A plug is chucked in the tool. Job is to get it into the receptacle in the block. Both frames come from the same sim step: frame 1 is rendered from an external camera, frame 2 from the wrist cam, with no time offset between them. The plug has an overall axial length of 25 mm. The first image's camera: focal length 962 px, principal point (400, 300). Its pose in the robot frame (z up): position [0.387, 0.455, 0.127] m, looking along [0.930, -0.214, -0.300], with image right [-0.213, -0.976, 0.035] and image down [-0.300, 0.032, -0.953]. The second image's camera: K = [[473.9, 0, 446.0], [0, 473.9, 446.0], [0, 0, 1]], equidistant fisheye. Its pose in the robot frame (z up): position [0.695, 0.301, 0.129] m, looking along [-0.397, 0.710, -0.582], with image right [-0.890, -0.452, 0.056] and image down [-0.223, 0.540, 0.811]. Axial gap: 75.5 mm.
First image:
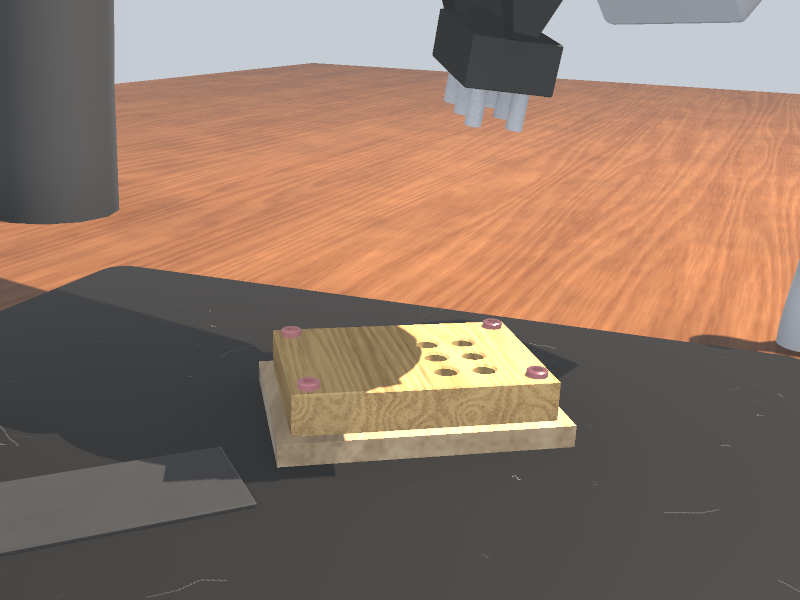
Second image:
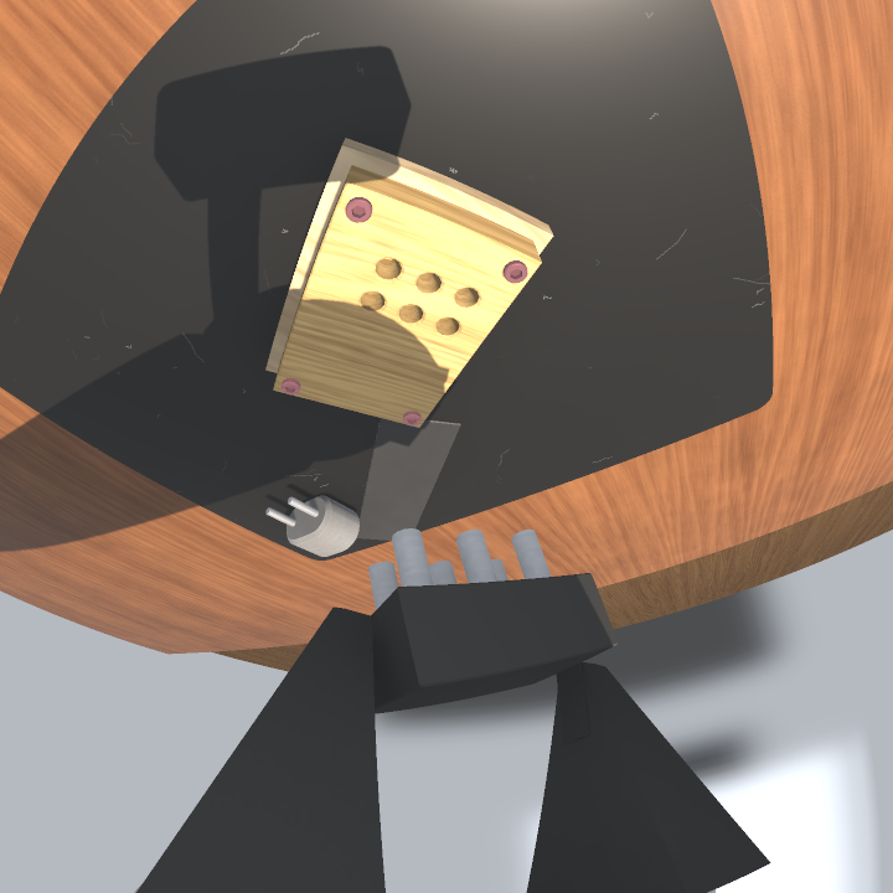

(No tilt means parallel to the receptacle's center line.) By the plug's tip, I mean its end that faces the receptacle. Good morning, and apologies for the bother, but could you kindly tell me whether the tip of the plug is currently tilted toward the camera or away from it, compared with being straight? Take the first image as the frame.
Away
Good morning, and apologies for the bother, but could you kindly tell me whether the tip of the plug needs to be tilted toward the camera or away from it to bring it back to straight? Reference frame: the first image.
Toward
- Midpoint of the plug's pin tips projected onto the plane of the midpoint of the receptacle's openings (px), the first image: (466, 359)
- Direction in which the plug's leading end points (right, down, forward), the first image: [-0.16, 0.89, 0.42]
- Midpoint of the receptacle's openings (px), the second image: (419, 300)
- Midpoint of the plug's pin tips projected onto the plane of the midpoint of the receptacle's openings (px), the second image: (436, 296)
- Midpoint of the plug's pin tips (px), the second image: (453, 551)
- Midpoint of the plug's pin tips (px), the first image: (481, 115)
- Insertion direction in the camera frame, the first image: [-0.03, 0.95, 0.30]
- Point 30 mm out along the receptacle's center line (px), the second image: (421, 375)
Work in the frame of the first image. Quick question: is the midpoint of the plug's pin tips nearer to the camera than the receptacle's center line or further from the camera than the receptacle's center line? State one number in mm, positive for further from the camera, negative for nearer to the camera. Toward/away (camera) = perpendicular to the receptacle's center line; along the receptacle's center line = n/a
-3
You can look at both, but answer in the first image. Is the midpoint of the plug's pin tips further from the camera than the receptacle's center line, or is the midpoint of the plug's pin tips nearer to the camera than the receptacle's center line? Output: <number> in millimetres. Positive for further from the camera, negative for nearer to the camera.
-3
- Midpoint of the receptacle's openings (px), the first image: (454, 355)
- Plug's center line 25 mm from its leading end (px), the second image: (490, 684)
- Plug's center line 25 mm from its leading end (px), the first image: (498, 27)
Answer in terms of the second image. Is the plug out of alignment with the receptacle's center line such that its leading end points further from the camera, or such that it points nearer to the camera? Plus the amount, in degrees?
Further, 1 deg
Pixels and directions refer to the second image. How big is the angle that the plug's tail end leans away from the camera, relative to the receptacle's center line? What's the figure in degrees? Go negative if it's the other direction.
-1
